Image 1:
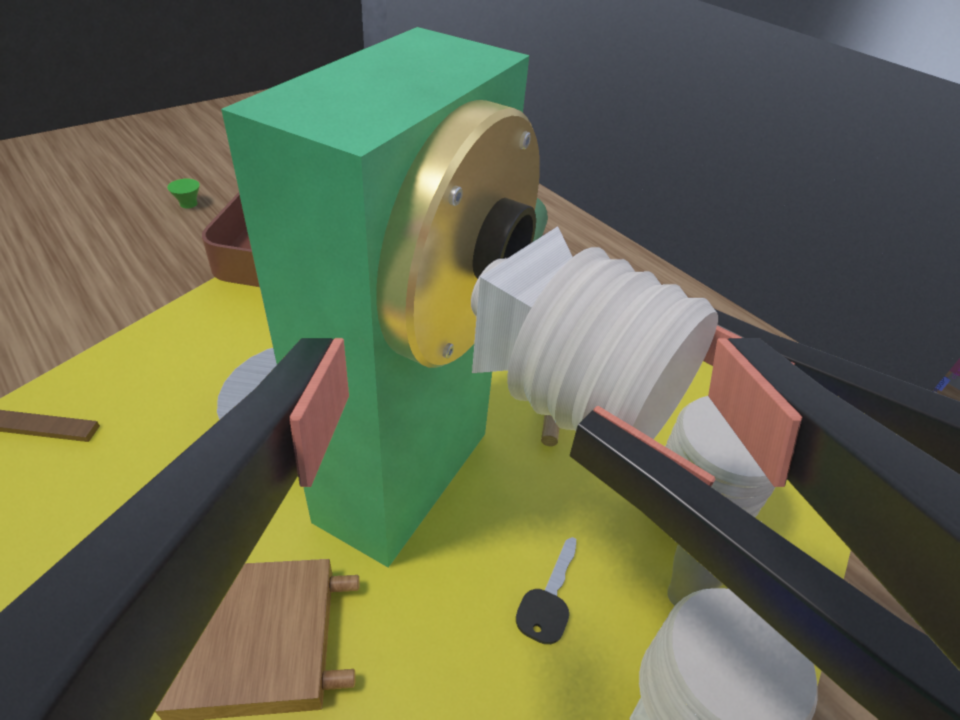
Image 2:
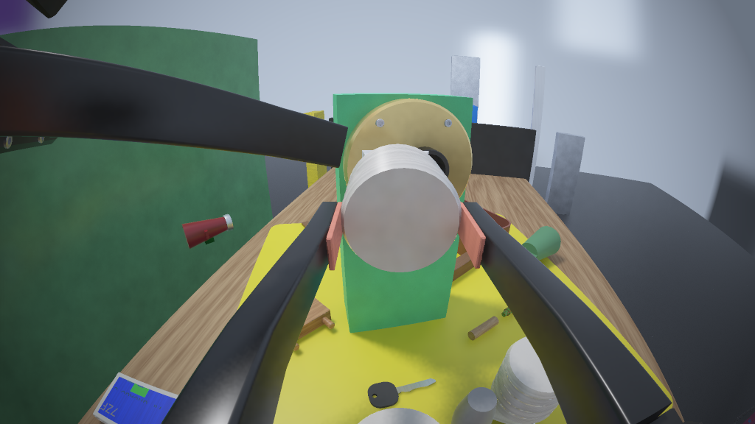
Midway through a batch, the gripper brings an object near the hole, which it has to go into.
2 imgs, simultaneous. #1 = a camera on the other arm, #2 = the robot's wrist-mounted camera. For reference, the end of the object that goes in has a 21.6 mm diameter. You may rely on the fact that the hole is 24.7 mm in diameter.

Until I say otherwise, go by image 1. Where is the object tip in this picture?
(491, 287)
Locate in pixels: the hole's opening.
(517, 248)
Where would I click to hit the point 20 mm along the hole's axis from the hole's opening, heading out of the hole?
(569, 266)
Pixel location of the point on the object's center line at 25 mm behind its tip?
(552, 321)
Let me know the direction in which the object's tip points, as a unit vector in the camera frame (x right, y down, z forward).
[-0.76, -0.48, 0.43]
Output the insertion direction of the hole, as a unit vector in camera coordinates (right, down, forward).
[-0.87, -0.38, 0.31]
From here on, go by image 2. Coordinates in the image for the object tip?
(394, 177)
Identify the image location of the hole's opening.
(428, 172)
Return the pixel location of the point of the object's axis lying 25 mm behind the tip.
(396, 190)
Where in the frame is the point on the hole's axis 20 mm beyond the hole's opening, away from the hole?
(440, 181)
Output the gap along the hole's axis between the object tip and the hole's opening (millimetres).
2.2 mm
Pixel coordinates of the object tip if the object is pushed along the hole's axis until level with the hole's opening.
(393, 176)
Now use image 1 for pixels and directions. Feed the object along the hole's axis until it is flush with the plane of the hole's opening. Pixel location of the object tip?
(485, 285)
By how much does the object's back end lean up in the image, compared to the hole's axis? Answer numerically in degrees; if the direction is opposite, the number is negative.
-7
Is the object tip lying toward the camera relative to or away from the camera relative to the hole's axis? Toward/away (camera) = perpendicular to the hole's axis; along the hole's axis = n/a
Toward
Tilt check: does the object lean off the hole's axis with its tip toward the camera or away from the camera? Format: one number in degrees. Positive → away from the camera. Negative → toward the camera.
+9
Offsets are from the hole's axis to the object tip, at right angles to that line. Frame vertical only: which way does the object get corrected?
Toward the top
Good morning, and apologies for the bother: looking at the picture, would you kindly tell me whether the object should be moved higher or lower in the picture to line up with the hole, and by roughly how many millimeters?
Higher, by 15.6 mm
